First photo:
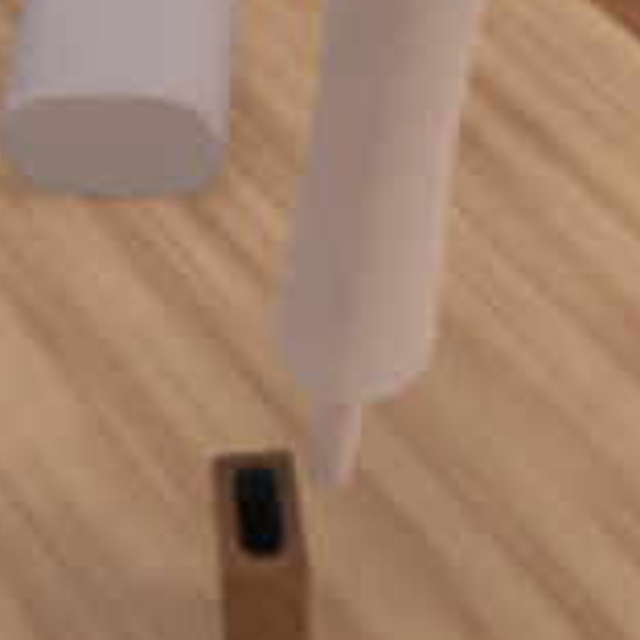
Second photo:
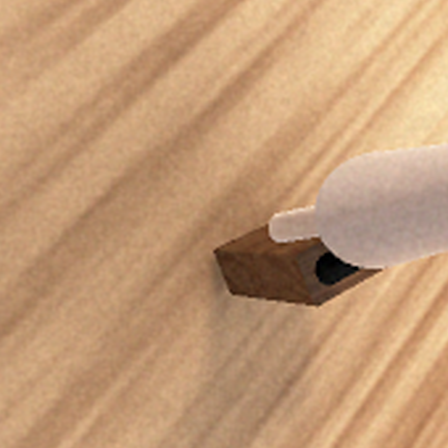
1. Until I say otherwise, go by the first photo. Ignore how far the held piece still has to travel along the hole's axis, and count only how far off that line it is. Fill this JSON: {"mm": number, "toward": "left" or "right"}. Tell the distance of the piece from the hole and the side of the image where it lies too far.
{"mm": 8.4, "toward": "right"}

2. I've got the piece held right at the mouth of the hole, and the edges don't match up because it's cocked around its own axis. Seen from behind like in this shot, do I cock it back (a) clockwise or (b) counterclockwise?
b

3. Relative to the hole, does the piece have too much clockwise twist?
Yes.

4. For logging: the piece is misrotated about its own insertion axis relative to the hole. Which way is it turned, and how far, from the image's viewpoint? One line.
clockwise 18 degrees

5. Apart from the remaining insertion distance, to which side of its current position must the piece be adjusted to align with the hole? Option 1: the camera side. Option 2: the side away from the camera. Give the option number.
1

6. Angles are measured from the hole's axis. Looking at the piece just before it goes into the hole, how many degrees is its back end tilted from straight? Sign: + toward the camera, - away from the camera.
+4°

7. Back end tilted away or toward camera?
toward

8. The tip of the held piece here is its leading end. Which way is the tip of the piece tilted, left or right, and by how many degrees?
Left, 5 degrees

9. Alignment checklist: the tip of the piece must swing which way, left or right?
right

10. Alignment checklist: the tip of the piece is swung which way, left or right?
left
